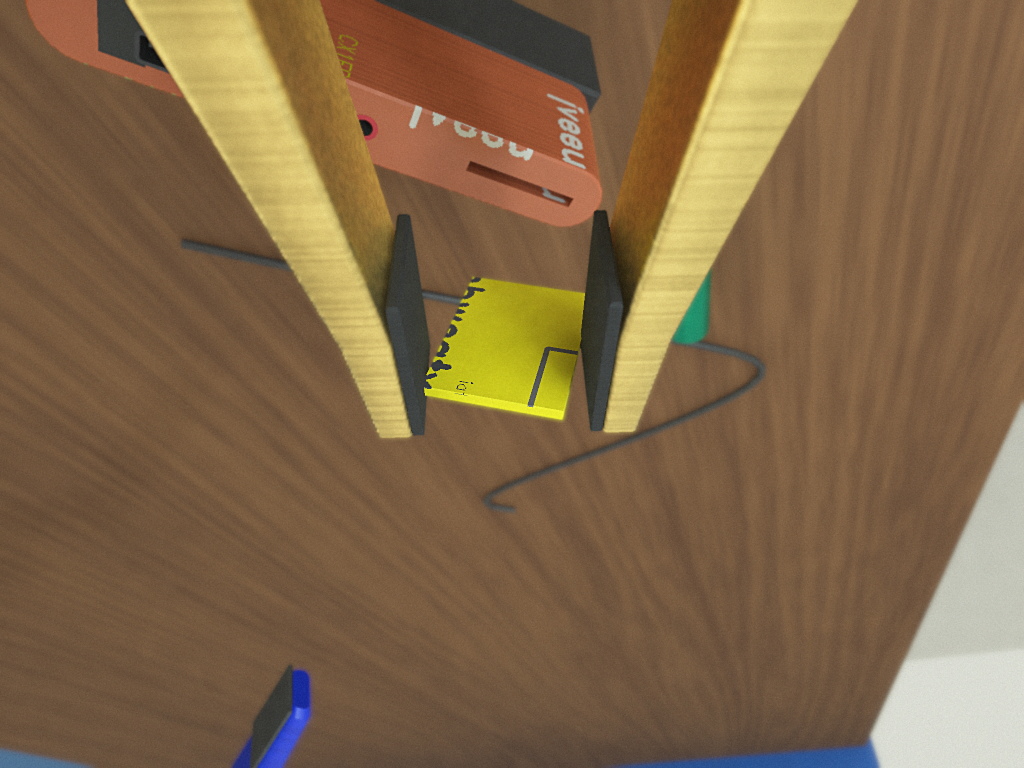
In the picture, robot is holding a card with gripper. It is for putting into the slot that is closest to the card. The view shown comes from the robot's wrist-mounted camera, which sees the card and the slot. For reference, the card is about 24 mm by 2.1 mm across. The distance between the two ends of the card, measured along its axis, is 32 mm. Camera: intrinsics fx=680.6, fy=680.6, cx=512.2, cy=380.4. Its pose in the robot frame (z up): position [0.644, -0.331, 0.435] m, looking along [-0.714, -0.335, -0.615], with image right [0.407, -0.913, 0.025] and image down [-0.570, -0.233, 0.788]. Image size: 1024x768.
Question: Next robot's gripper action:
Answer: Tilt the card's back end 14.3° right and 8.5° away from the camera, pivoting on its leading end. Roll it 24.4° clockwise, as seen from its back end. Move the card 1.0 mm left and 4.7 mm toward the camera. Then guide it straight in.
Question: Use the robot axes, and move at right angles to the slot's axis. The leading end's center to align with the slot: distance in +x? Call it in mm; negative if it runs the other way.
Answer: 3.7
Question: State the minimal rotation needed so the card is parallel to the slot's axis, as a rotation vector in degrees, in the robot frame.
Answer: [17, -1, 0]
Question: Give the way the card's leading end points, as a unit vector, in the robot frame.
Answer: [-0.01, -0.28, -0.96]
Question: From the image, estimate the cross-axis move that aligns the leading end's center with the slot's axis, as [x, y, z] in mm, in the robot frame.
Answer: [3.7, 3.1, 0.0]
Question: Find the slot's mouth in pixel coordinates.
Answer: (520, 184)
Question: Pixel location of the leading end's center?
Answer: (531, 289)
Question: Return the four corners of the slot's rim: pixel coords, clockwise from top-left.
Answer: (470, 160), (573, 198), (568, 207), (465, 170)
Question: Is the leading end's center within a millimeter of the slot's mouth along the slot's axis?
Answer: no
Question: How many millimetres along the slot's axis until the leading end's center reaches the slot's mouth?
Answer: 27.2 mm
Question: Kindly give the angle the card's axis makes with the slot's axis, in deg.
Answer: 16.6
